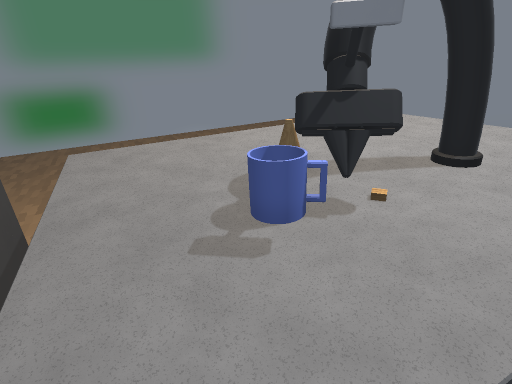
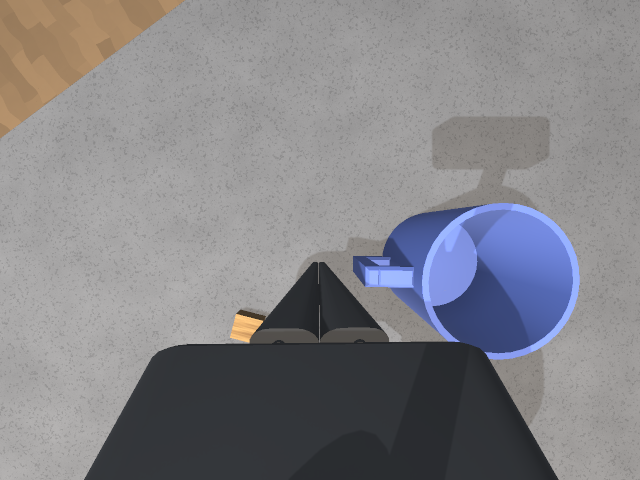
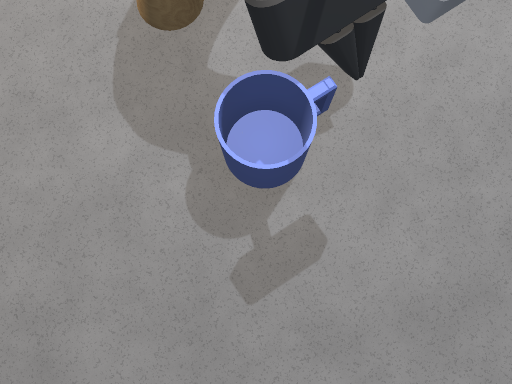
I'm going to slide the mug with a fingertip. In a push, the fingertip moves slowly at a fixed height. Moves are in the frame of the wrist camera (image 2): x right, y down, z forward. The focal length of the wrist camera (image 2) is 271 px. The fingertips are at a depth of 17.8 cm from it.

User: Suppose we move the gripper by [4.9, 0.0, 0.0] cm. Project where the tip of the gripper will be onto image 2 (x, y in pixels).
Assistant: [393, 272]

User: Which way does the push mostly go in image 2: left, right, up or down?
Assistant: right

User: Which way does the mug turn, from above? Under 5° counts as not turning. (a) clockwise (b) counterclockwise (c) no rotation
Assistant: c

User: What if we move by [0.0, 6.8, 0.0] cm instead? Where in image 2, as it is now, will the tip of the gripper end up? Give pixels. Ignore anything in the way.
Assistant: [318, 375]

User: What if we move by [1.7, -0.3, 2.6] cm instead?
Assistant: [342, 263]

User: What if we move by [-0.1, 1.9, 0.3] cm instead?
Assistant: [317, 300]

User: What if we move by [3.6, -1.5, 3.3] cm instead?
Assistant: [365, 247]

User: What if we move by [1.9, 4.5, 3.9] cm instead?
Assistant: [343, 321]

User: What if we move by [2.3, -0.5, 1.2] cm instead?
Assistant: [351, 262]

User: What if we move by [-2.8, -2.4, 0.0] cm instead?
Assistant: [276, 235]

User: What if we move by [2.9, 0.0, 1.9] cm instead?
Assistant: [359, 268]
